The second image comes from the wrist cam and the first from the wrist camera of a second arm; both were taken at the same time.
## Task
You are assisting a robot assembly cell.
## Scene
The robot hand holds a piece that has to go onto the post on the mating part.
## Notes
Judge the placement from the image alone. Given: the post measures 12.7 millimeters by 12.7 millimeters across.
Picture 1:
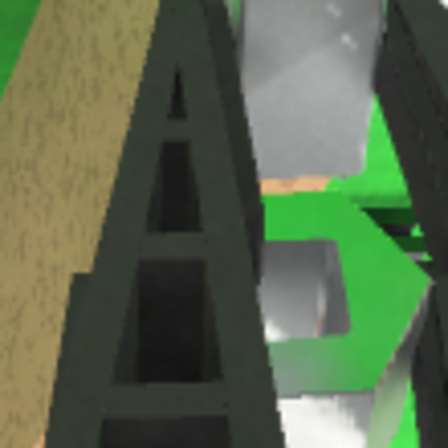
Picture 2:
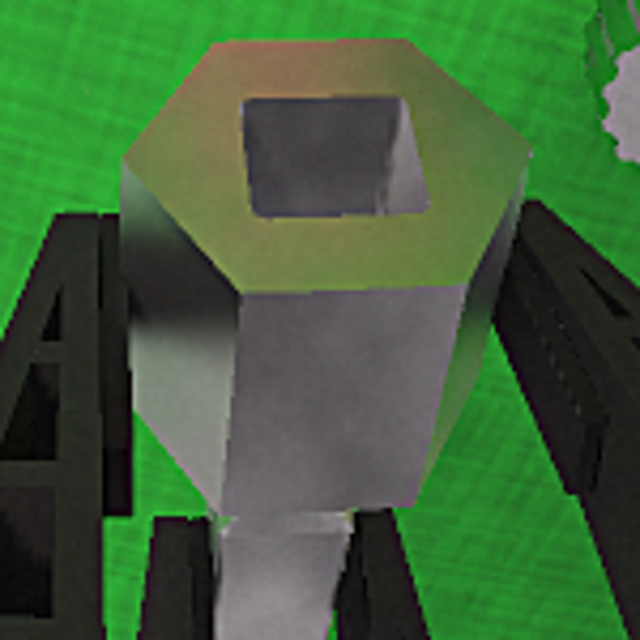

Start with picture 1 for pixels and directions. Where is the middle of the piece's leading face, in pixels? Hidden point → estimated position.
[280, 288]
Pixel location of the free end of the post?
[287, 144]
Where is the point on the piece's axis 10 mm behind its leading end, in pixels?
[273, 346]
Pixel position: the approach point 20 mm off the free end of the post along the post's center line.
[272, 276]
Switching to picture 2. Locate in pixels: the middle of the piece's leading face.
[300, 385]
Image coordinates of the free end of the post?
[283, 469]
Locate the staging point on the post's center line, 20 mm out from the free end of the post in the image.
[302, 337]
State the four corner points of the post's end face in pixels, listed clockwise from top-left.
[225, 428], [331, 424], [343, 510], [232, 515]
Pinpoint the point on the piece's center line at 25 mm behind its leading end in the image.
[328, 181]
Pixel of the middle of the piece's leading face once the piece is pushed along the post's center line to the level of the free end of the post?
[283, 499]
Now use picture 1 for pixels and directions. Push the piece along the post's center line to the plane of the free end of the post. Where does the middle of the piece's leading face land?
[294, 171]
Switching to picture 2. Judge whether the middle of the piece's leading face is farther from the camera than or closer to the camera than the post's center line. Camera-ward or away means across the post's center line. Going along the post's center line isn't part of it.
Closer
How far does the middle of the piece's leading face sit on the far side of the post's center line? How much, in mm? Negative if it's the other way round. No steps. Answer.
-3.6
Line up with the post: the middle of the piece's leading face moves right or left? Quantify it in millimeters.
Left, 0.5 mm
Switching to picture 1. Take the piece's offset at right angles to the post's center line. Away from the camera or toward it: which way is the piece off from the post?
toward
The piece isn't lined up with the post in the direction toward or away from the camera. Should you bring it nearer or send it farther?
Farther
